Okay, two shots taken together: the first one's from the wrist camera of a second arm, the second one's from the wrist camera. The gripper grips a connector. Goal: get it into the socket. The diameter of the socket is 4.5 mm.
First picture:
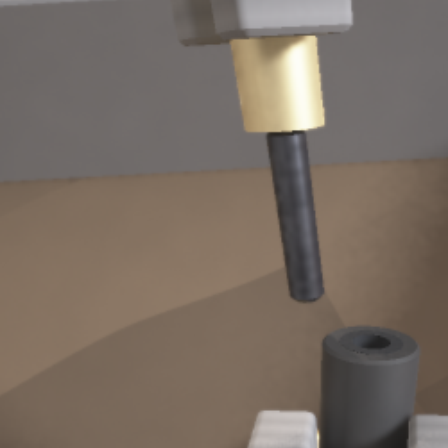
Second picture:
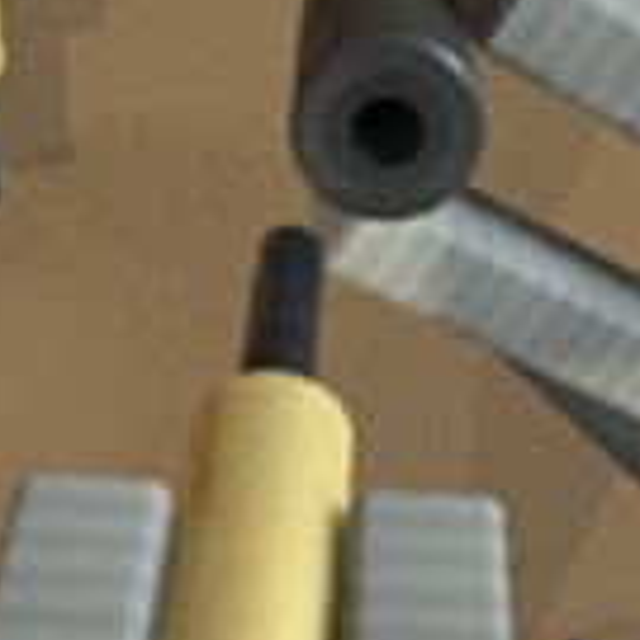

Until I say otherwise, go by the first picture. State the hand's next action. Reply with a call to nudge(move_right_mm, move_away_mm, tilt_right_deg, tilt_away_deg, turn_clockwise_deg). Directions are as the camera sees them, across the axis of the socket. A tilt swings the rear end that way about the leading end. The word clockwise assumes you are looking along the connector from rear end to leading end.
nudge(7.5, -2.3, 8, 2, 0)
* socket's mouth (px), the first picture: [371, 342]
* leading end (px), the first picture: [307, 298]
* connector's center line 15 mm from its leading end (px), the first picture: [289, 159]
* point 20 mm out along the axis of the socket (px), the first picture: [384, 156]
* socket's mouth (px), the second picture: [387, 132]
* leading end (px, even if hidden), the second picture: [291, 249]
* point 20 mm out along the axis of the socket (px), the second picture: [394, 270]
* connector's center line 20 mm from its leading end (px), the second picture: [268, 462]
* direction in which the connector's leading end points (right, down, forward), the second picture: [0.03, -0.64, 0.77]
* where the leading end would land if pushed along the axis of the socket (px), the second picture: [294, 223]
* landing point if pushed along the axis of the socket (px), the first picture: [307, 331]
